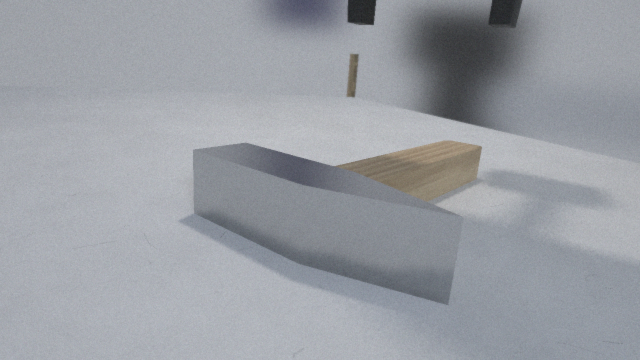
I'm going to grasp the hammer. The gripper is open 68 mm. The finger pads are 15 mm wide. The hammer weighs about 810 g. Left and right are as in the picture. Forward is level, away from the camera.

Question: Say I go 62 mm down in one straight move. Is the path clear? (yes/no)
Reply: yes
